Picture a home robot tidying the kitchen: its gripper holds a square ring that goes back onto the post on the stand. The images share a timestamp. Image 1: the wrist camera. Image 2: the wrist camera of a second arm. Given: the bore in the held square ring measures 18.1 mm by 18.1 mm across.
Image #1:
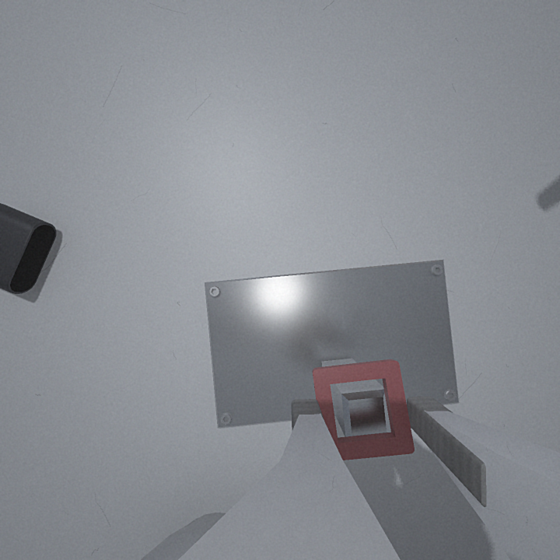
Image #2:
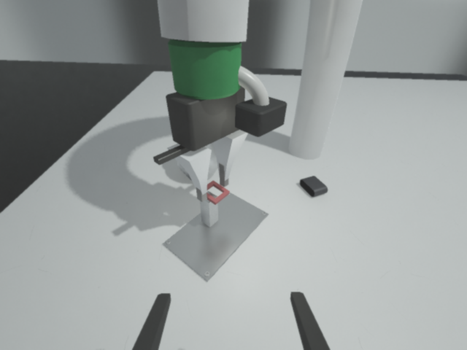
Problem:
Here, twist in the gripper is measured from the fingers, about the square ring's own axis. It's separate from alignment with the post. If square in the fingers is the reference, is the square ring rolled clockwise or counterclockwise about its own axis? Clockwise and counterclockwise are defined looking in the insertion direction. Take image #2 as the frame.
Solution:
Counterclockwise
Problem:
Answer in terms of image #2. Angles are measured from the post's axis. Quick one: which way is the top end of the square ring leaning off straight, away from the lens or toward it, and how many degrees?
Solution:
Toward the lens, 2.6°
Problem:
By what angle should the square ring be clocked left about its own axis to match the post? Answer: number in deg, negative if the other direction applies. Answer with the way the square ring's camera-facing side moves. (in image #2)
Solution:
1.5
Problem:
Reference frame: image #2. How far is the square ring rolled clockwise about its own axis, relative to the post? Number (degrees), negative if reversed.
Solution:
-1.5
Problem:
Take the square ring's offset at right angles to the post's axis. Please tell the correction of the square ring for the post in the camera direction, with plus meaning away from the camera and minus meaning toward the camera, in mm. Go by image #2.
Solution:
+1.4 mm
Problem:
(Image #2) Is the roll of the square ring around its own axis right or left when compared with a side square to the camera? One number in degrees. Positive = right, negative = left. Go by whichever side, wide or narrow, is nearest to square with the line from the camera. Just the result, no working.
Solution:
-33.8
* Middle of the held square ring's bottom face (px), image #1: (359, 406)
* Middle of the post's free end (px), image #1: (367, 416)
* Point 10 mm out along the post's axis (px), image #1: (377, 430)
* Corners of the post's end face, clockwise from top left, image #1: (348, 400), (383, 396), (386, 432), (351, 435)
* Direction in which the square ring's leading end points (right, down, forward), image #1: [0.07, 0.15, 0.99]
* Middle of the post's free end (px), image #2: (208, 195)
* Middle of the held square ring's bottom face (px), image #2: (214, 193)
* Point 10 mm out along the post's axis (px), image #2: (208, 189)
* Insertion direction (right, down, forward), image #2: [-0.03, 0.79, 0.61]
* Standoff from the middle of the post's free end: 4.7 mm
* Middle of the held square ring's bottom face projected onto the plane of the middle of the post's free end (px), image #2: (214, 196)
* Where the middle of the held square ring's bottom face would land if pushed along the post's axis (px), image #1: (355, 400)
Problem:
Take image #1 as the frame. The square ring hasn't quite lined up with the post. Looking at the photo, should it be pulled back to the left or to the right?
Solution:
It should be pulled back to the right.
